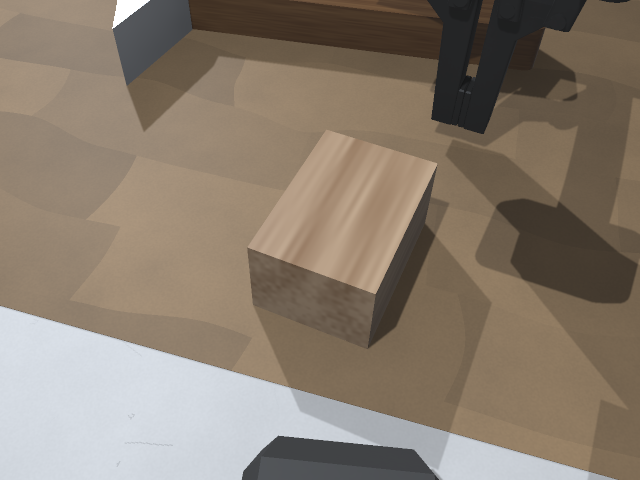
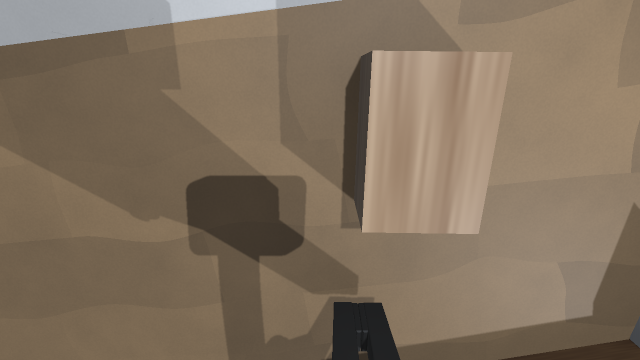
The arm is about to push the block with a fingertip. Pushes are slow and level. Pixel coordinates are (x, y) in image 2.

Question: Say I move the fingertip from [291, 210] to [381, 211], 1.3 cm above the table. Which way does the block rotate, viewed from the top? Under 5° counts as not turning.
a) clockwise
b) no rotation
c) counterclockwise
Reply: c
